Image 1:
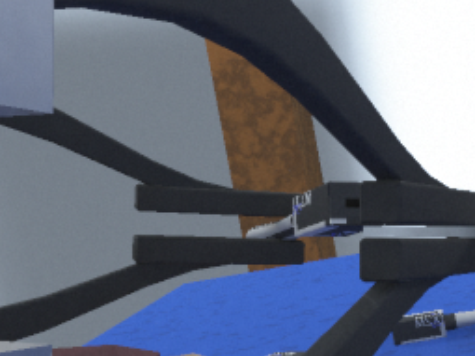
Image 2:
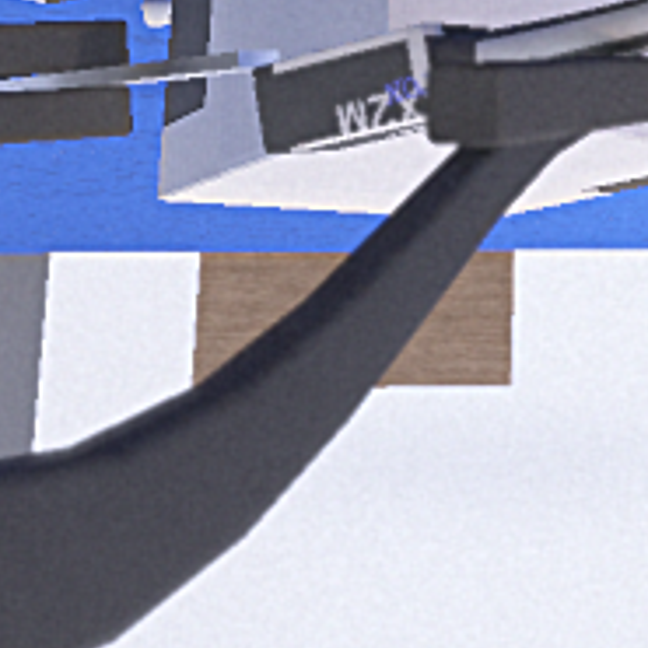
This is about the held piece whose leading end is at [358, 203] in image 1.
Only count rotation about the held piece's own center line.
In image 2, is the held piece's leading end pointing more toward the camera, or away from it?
Away
